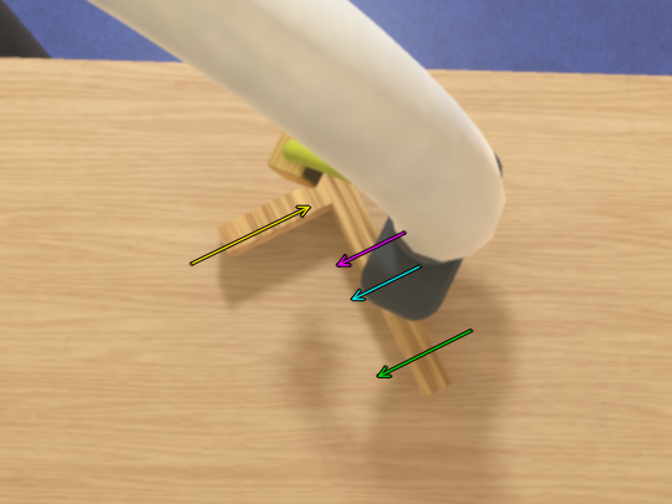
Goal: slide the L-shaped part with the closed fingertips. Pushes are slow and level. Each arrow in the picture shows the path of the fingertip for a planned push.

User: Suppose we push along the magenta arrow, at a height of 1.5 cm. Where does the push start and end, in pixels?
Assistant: From [404, 232] to [338, 264]

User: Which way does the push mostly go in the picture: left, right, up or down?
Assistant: left

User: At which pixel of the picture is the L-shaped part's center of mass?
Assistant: [348, 261]

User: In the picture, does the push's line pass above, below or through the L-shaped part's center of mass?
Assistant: Through it

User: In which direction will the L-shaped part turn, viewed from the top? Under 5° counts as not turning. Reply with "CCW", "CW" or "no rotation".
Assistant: no rotation
